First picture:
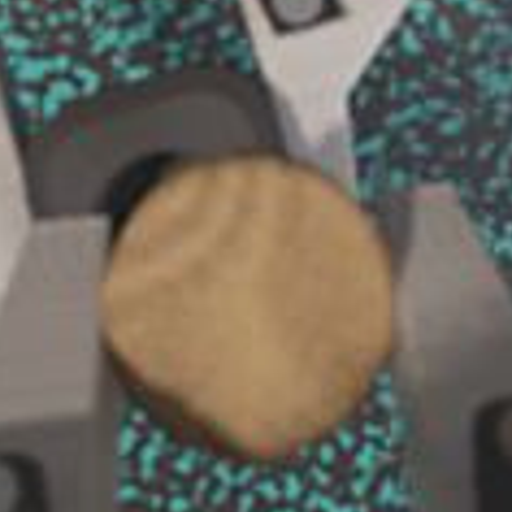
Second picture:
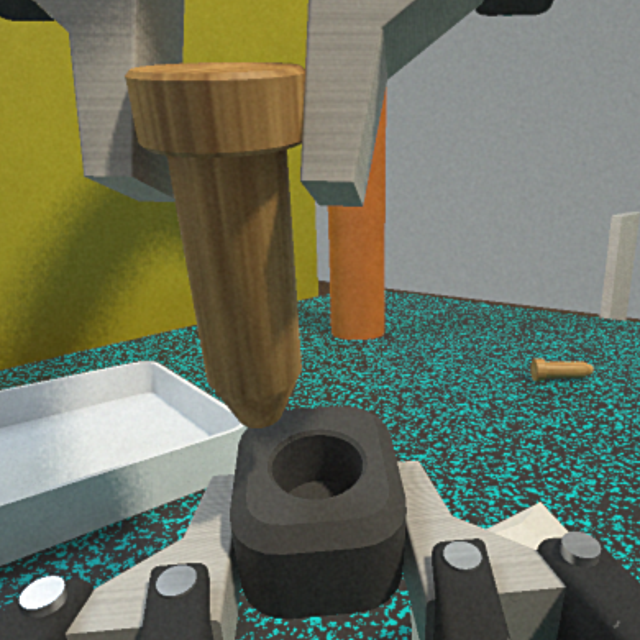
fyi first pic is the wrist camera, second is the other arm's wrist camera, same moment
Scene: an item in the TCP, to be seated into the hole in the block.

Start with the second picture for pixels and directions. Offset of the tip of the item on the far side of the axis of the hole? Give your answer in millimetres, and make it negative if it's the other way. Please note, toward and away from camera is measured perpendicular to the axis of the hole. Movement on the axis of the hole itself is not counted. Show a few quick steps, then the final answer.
Leading end at (259, 414), hole at (317, 461)
Gap along the axis ≈ 9.7 mm
Pushed straight in, it lands at (266, 468)
Its miss has a component of 0.4 px to the near side
Scale that way ≈ 4.93 px/mm
Offset = 0.4 / 4.93 = 0.1 mm
Answer: -0.1
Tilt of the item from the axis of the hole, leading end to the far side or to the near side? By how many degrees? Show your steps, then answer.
If it were straight, the item would be seen about 52° from end-on
It's seen about 52° from end-on
Its back end leans 52 - 52 = 0°
Answer: 0°
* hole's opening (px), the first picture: (167, 226)
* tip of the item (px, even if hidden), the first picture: (244, 210)
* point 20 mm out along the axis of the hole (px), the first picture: (156, 265)
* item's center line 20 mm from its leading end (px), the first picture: (246, 249)
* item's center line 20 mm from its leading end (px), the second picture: (242, 273)
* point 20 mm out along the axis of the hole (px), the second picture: (310, 341)
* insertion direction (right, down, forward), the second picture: [0.01, 0.86, 0.51]
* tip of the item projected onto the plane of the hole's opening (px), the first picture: (243, 196)
